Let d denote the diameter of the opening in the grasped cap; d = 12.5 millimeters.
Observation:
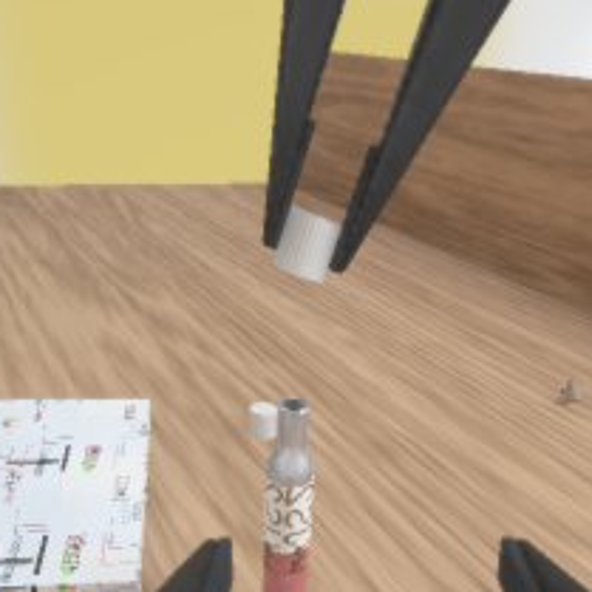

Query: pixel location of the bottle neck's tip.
[293, 404]
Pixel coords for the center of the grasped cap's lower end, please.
[298, 272]
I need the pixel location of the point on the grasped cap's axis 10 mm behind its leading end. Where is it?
[308, 241]
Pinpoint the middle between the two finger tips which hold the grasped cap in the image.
[302, 258]
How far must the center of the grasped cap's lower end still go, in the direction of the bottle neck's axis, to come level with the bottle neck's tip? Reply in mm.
42.3 mm
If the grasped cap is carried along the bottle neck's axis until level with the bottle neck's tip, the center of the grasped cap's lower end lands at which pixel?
[292, 390]
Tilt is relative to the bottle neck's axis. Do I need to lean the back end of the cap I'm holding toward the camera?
Yes.
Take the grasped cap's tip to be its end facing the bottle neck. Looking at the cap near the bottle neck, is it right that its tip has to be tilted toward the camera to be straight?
No
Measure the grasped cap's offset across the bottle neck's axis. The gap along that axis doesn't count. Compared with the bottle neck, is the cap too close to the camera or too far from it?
Too far
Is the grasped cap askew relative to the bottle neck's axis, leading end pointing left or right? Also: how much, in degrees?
16 degrees left
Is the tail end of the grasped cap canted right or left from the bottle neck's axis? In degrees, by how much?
16 degrees right
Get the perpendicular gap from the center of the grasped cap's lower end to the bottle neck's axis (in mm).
11.5
